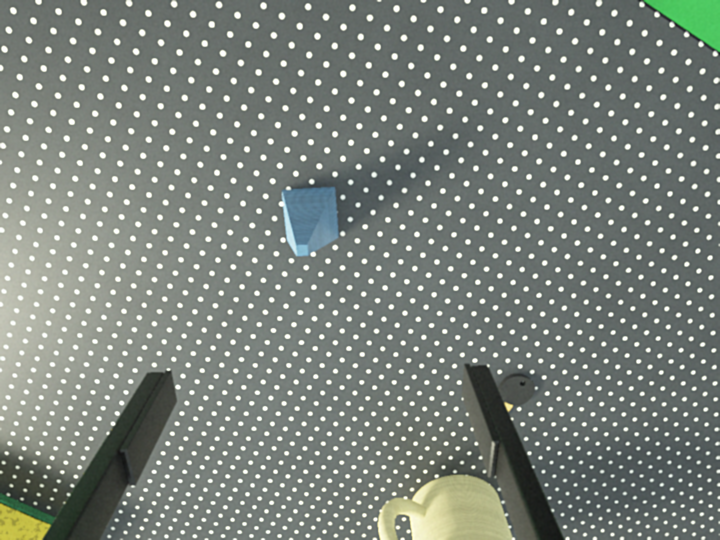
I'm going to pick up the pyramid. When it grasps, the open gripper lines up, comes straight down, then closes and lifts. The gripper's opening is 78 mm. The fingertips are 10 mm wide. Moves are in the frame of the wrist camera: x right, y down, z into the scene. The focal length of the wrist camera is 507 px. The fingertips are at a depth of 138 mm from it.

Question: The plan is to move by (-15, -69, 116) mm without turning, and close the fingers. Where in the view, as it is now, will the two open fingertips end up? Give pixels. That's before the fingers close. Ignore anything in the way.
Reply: (228, 193) and (385, 191)

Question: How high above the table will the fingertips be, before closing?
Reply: 27 mm

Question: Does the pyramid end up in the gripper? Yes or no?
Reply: No

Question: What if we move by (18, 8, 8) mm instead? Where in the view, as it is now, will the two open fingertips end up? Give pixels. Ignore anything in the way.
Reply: (247, 405) and (518, 399)

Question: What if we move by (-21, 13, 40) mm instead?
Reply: (157, 396) and (381, 392)

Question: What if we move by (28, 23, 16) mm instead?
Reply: (285, 448) and (542, 442)

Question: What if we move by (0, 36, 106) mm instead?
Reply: (255, 409) and (418, 406)

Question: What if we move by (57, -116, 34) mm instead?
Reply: (381, 18) and (612, 15)

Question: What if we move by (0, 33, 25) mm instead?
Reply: (203, 469) and (446, 464)

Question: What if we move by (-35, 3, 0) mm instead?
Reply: (45, 397) and (333, 391)
